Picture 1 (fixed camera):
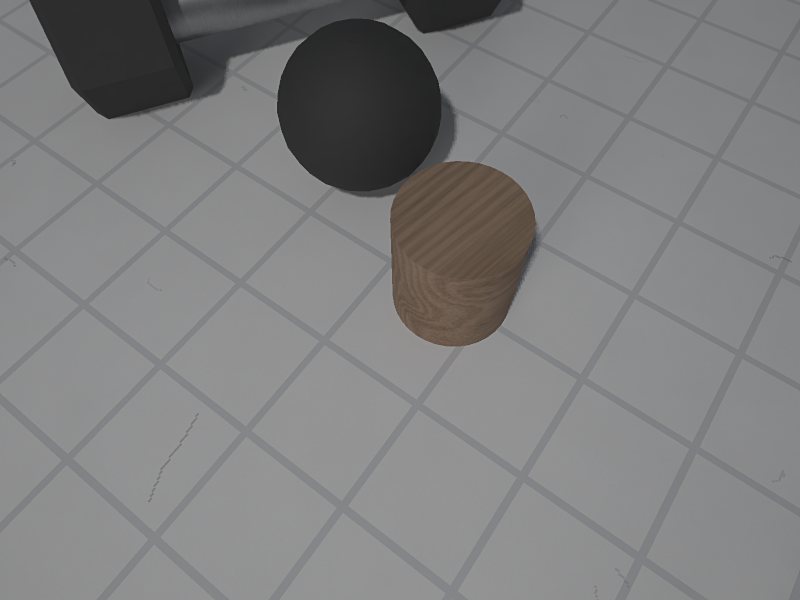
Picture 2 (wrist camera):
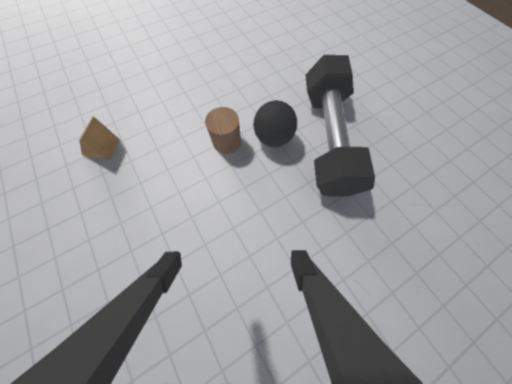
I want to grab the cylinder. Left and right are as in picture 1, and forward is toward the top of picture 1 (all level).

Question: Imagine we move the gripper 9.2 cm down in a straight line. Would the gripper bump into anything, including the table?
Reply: No
